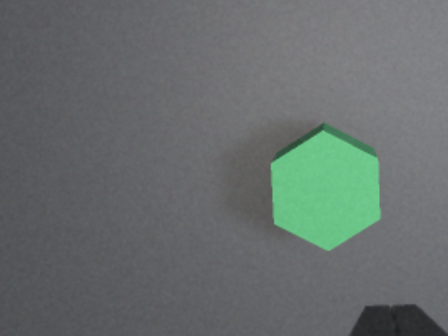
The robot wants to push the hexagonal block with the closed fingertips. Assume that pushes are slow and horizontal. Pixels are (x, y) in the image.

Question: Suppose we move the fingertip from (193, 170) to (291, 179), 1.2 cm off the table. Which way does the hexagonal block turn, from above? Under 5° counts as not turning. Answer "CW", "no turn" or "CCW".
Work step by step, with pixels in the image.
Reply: In the image, it goes mostly right.
The center of mass is at (326, 184).
The push's line passes through the center of mass.
Pushing right, through the center of mass, slides it with almost no turn.
Answer: no turn
